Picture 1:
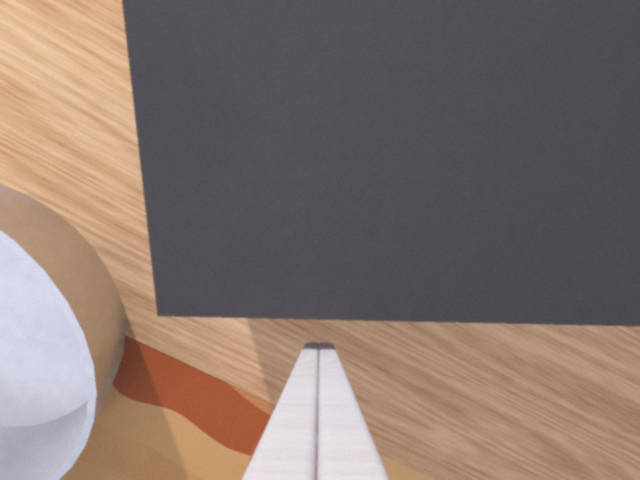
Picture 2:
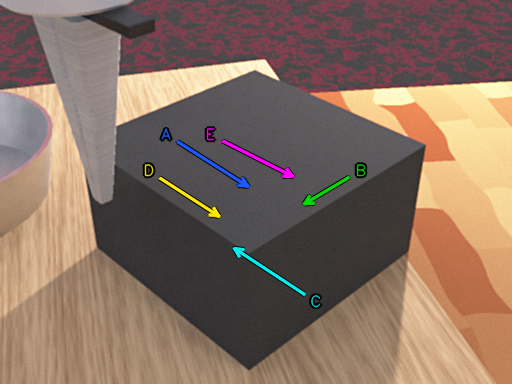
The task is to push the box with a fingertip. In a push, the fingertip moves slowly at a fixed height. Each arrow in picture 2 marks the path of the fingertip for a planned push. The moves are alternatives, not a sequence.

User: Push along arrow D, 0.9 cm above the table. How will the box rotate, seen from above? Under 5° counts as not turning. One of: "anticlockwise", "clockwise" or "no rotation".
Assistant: no rotation

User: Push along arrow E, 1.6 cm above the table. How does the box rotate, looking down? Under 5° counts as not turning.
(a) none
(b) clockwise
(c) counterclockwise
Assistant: b

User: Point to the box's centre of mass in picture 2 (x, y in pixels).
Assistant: (252, 198)

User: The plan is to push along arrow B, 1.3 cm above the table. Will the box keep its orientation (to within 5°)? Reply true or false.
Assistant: true
